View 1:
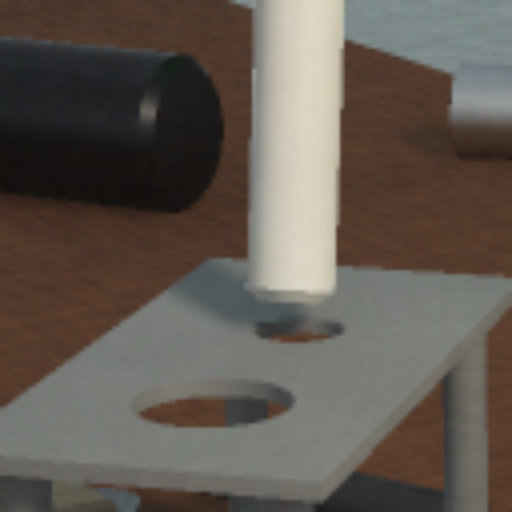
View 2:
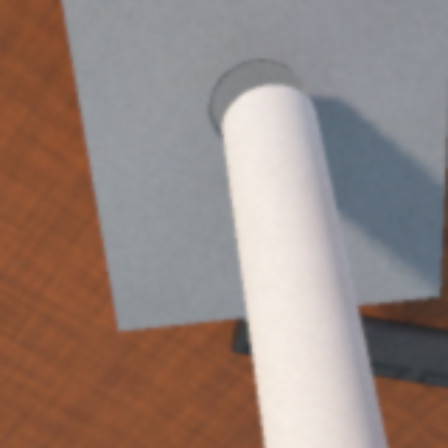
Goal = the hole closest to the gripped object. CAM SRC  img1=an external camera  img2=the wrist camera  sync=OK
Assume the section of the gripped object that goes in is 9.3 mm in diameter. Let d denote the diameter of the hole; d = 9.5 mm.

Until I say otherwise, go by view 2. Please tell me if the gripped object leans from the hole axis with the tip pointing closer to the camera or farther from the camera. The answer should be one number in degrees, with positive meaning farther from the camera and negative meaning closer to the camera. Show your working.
If it were straight, the gripped object would be seen about 25° from end-on
It's seen about 39° from end-on
Its back end leans 39 - 25 = 14° farther from the camera, so its tip points closer to the camera
Answer: -14

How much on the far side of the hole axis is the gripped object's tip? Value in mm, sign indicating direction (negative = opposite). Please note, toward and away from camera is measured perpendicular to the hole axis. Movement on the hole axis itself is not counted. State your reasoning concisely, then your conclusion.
View 2: tip at (267,115), hole at (258,107)
View 1: tip at (290,301), hole at (299,328)
Let g be the gap along the axis, d the offset away from view 2's camera, and s the offset to the right in view 2
s ≈ 0.8 mm
In view 2 it looks 1.0 mm out along the axis: 0.41 g + 0.91 d - 0.01 s = 1.0
In view 1 it looks 2.8 mm out along the axis: 0.96 g + 0.27 d + 0.05 s = 2.8
Solving: g = 2.9 mm, d = -0.2 mm
Answer: -0.2
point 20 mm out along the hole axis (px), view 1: (291,139)
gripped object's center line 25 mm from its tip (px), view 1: (298,57)
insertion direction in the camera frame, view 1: [0.00, 0.90, 0.44]
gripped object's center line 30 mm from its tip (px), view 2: (307,344)
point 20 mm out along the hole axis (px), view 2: (277,201)
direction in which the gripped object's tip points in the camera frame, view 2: [-0.04, -0.80, 0.59]
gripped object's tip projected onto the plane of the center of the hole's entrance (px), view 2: (265,103)
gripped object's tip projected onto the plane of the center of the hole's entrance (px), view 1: (291,329)

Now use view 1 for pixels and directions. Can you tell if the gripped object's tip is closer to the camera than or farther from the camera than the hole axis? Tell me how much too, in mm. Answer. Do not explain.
closer, 0.1 mm
